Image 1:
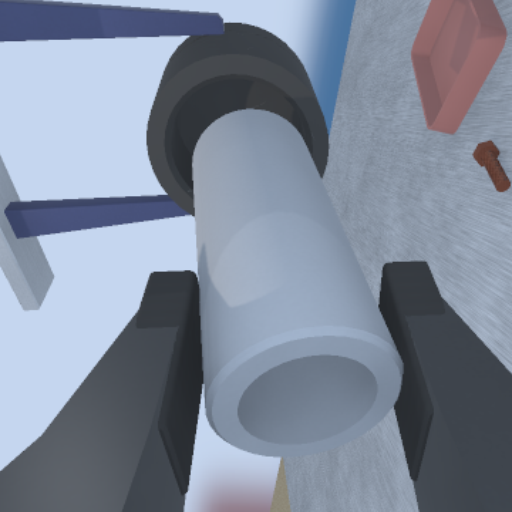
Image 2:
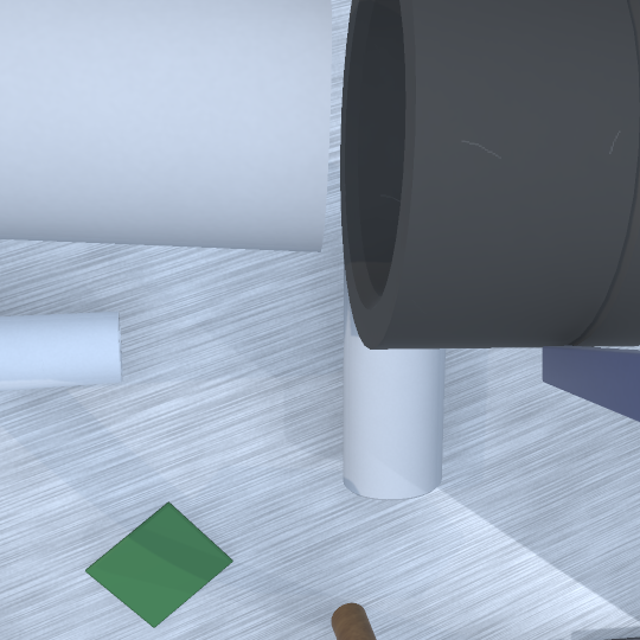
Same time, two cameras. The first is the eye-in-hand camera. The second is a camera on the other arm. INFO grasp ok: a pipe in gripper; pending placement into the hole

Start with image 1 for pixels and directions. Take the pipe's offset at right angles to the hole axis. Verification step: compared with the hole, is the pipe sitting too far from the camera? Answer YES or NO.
YES

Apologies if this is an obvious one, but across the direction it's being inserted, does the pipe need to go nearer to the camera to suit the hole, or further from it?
nearer

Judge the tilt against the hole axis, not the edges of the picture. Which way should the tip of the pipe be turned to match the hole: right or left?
Right

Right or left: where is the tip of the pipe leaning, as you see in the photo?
left

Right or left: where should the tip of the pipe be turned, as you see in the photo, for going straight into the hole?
right

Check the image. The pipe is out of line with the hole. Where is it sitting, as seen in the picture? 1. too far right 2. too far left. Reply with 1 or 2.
1

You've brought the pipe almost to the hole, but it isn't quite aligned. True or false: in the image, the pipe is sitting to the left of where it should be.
False

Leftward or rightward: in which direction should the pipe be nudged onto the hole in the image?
Leftward
